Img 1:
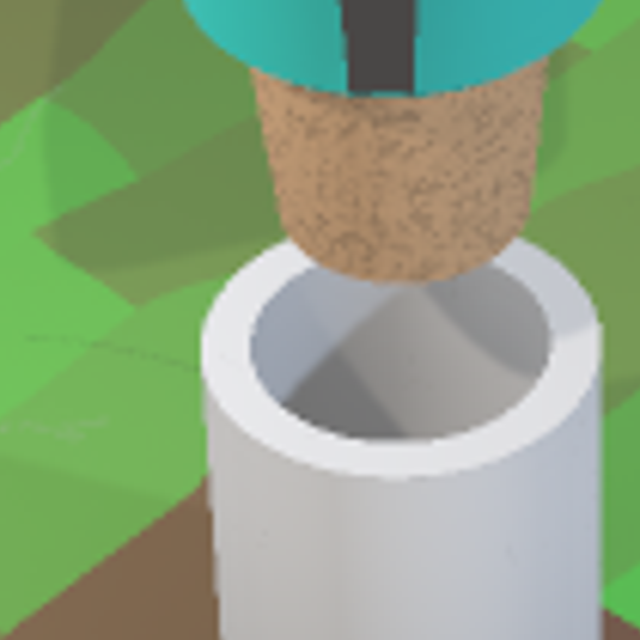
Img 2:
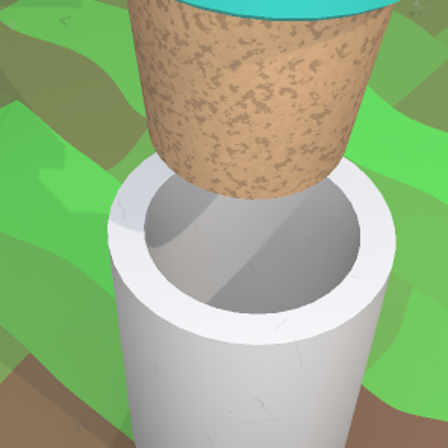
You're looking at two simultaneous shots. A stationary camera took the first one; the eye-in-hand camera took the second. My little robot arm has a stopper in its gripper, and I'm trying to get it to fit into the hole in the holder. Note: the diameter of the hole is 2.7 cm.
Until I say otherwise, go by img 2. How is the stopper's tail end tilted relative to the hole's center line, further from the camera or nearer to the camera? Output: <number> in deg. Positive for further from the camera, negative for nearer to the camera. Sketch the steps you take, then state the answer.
If it were straight, the stopper would be seen about 49° from end-on
It's seen about 49° from end-on
Its tail end leans 49 - 49 = 0°
Answer: 0

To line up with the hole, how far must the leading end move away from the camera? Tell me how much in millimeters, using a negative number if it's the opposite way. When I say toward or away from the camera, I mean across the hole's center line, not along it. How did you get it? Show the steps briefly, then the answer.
Img 2: leading end at (248, 125), hole at (253, 228)
Img 1: leading end at (405, 200), hole at (400, 342)
Let g be the gap along the axis, d the offset away from img 2's camera, and s the offset to the right in img 2
s ≈ -1.2 mm
In img 2 it looks 11.0 mm out along the axis: 0.68 g + 0.73 d + 0.01 s = 11.0
In img 1 it looks 0.8 mm across the axis (right is positive): 0.99 d - 0.11 s = 0.8
Solving: g = 15.5 mm, d = 0.7 mm
Answer: -0.7
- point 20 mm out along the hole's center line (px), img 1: (395, 167)
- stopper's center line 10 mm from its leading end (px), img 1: (401, 111)
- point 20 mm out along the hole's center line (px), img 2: (261, 96)
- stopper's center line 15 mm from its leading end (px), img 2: (258, 3)
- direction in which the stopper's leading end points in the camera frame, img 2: [-0.09, 0.50, 0.86]
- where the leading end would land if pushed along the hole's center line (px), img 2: (243, 223)
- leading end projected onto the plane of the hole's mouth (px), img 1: (409, 333)
